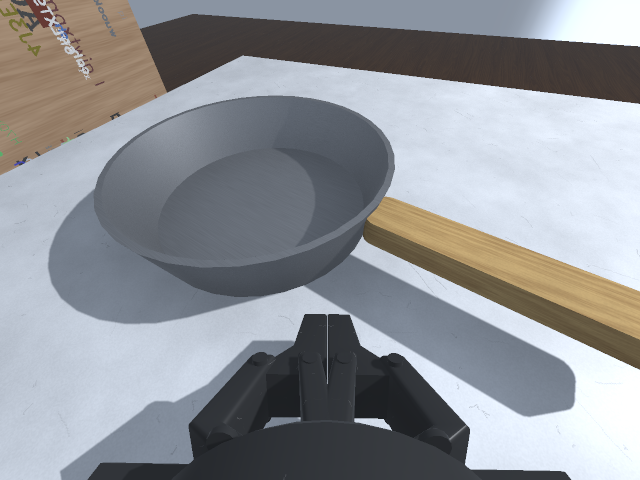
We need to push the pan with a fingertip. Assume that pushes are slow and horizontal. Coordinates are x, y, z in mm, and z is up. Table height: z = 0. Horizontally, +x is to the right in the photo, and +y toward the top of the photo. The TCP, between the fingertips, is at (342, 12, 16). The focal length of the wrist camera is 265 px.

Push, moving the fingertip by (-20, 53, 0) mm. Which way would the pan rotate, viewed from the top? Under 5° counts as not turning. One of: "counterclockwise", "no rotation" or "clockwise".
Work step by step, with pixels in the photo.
The push goes from (327, 330) to (288, 236).
In the photo, it goes mostly up.
The center of mass is at (270, 194).
The push's line passes through the center of mass.
Pushing up, through the center of mass, slides it with almost no turn.
Answer: no rotation

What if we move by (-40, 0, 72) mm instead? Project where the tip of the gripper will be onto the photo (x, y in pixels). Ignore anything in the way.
(141, 203)

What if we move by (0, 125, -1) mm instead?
(324, 164)
